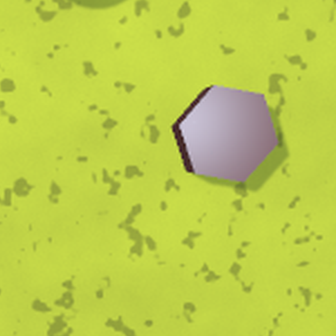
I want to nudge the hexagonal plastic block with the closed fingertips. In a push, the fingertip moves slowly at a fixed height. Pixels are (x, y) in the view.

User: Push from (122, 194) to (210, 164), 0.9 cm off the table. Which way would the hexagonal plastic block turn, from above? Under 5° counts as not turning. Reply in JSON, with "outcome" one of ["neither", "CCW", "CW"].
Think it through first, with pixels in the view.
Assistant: In the view, it goes mostly right.
The center of mass is at (223, 134).
The push's line passes below the center of mass.
Pushing right, below the center of mass, turns it counterclockwise.
Answer: {"outcome": "CCW"}
